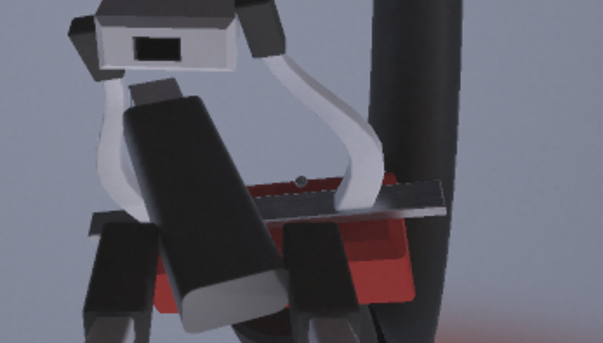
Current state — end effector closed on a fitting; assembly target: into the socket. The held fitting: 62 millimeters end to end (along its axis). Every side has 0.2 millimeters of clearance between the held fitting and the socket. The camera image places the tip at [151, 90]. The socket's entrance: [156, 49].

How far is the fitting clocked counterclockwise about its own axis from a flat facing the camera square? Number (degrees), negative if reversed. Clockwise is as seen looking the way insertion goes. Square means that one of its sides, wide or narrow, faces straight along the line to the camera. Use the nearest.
-15
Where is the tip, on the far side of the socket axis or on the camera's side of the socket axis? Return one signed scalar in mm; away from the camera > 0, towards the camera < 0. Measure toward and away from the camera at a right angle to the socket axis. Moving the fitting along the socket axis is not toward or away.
-2
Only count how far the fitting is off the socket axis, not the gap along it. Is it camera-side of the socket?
Yes.
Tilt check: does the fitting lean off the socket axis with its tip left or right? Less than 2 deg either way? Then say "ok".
Left
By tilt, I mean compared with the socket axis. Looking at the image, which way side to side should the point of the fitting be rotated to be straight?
Right
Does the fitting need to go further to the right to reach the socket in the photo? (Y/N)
N
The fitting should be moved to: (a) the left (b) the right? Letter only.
a
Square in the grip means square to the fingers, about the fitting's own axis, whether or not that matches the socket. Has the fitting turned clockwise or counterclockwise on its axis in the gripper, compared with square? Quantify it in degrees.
0 deg
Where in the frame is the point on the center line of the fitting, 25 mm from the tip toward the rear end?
[178, 157]
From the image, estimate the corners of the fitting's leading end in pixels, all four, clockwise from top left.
[128, 85], [173, 77], [174, 96], [130, 104]
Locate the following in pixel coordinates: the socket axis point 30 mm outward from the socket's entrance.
[138, 112]
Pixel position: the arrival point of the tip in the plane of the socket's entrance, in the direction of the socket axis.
[164, 44]
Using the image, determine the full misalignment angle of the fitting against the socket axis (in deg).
22
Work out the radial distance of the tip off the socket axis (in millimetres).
3
